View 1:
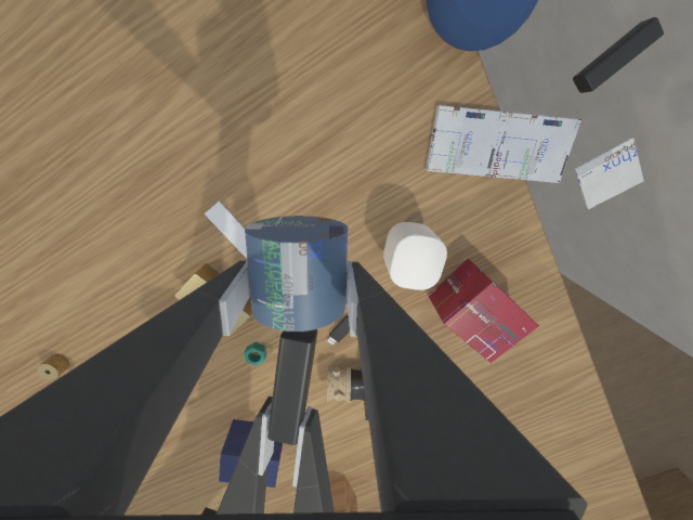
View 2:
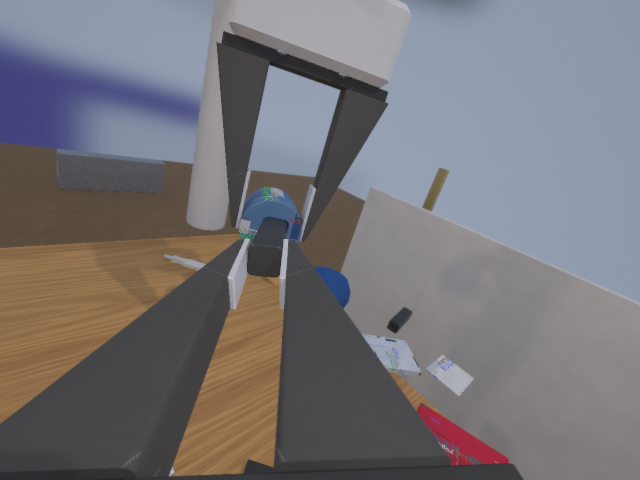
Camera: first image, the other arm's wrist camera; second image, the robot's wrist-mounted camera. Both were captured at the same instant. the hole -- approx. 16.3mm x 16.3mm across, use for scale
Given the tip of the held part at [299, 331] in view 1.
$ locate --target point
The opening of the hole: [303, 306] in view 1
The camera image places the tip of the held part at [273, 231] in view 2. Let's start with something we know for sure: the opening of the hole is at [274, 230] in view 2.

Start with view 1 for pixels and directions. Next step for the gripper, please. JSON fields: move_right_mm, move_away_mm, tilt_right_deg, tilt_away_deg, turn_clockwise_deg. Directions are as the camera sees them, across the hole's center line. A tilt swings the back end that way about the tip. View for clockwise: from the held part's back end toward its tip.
{"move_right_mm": 1.8, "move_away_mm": 3.0, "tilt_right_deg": 9, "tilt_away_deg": 5, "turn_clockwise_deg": 8}
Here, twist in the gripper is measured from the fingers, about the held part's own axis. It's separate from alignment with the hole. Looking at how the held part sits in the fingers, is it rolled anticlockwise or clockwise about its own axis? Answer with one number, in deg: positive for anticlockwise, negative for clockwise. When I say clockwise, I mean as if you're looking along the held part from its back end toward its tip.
-6
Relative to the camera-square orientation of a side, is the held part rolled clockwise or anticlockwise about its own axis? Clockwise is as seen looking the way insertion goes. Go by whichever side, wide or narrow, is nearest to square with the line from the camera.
anticlockwise
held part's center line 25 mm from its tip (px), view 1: [292, 382]
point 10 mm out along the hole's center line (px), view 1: [303, 327]
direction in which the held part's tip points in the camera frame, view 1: [0.16, -0.96, -0.24]
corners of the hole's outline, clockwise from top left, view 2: [264, 216], [289, 221], [283, 245], [258, 240]
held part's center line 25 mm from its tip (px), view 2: [269, 243]
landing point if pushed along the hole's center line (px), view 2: [272, 225]
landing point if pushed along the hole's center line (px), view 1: [299, 310]
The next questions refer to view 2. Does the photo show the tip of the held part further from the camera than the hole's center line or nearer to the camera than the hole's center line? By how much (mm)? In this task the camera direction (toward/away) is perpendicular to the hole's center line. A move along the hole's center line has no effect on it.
nearer, 3.5 mm
